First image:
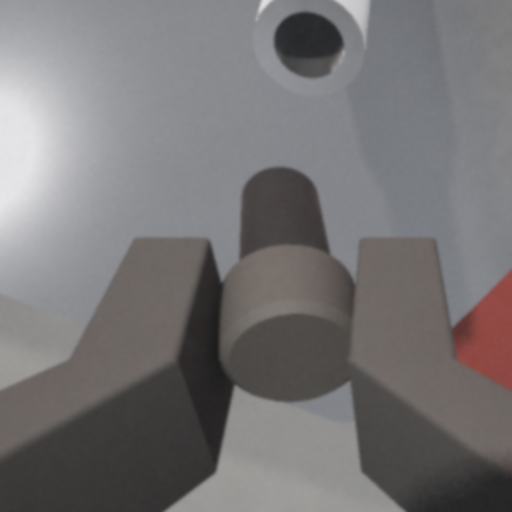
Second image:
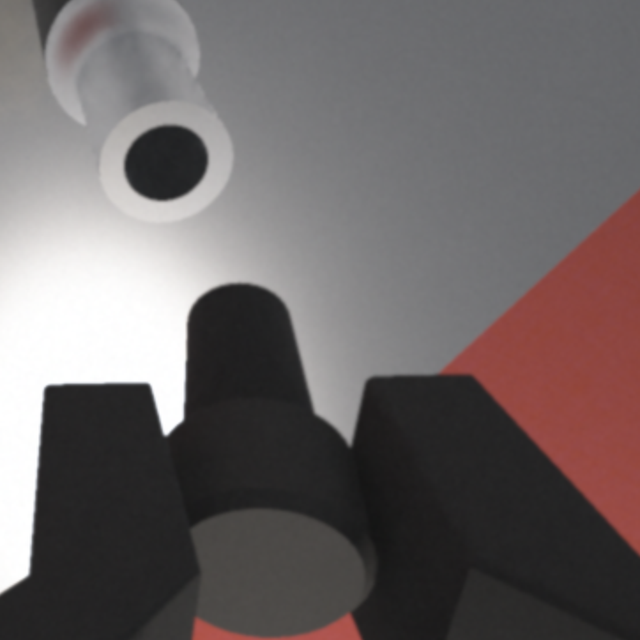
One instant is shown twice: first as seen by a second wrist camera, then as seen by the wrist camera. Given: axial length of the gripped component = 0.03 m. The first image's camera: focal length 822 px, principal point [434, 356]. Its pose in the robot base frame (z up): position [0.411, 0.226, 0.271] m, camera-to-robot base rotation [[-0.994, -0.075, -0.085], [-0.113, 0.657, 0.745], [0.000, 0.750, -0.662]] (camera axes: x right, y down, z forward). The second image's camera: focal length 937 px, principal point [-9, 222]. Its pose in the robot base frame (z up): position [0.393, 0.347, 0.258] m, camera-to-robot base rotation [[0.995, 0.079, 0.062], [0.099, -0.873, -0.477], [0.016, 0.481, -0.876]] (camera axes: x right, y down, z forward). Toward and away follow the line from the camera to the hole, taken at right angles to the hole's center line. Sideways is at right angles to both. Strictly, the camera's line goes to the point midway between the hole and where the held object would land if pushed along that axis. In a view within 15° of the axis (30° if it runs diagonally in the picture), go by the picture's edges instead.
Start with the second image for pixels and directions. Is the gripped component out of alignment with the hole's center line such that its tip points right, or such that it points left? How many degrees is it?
10° right
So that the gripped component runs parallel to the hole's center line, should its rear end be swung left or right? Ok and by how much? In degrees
10° right
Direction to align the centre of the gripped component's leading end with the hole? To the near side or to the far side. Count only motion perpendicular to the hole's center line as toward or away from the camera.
far side
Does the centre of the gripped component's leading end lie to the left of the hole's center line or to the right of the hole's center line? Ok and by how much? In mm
0.4 mm right
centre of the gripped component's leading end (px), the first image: [280, 199]
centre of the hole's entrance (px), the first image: [309, 46]
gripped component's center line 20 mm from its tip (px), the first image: [288, 298]
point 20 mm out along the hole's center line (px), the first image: [295, 113]
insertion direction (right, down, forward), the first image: [0.00, -0.75, 0.66]
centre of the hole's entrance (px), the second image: [166, 163]
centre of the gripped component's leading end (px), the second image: [238, 324]
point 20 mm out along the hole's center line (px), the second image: [196, 236]
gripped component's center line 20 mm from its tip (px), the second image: [253, 473]
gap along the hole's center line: 39.4 mm
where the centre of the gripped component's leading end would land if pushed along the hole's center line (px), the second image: [166, 157]
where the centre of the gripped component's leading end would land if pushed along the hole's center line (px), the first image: [309, 51]
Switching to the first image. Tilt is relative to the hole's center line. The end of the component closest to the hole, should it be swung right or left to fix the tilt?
It should be swung right.
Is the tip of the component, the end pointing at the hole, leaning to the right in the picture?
No
